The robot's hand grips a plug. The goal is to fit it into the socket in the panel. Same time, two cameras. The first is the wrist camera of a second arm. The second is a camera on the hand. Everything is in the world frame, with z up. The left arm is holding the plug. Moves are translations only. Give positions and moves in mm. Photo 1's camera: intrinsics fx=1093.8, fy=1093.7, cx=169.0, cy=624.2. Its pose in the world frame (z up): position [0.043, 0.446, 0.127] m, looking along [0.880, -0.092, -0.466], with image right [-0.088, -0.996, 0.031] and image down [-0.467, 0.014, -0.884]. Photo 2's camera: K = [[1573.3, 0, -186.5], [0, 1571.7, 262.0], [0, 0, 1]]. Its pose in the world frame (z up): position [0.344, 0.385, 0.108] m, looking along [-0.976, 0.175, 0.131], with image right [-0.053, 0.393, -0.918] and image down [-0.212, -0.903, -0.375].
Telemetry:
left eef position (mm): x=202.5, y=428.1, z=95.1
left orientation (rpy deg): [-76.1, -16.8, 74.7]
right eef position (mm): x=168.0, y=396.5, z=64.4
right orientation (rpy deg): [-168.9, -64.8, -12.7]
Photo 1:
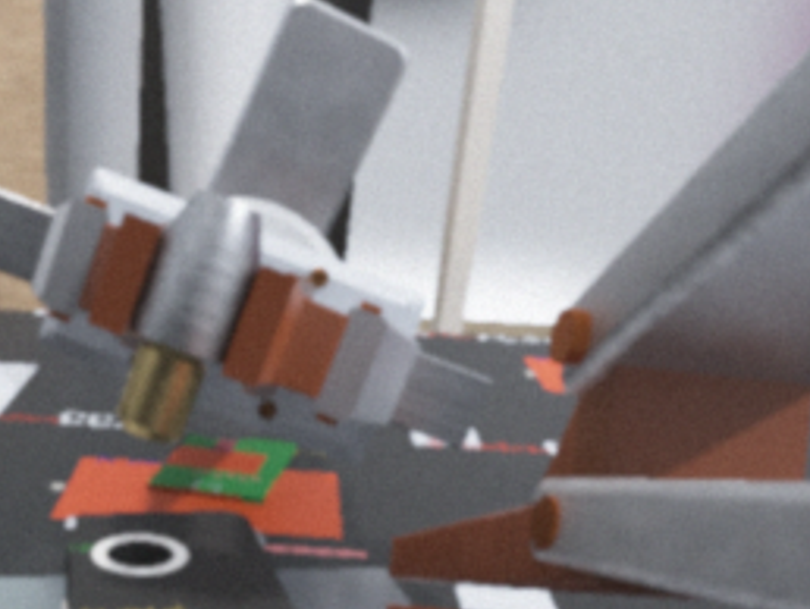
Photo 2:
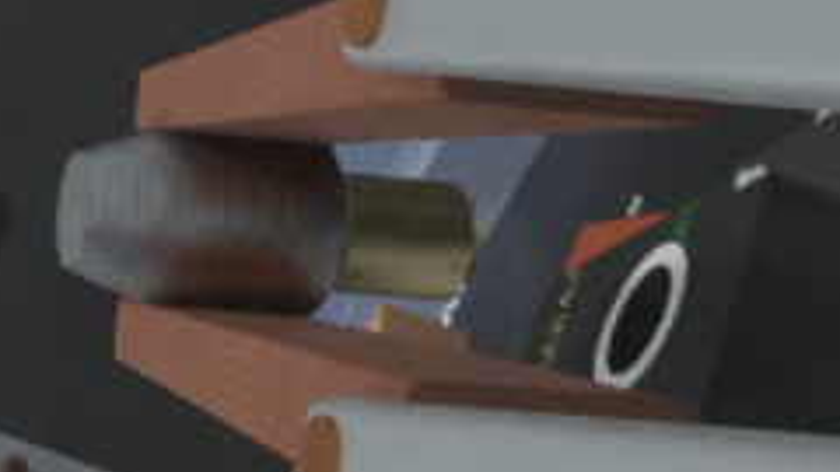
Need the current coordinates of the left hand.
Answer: x=202.5, y=428.1, z=95.1
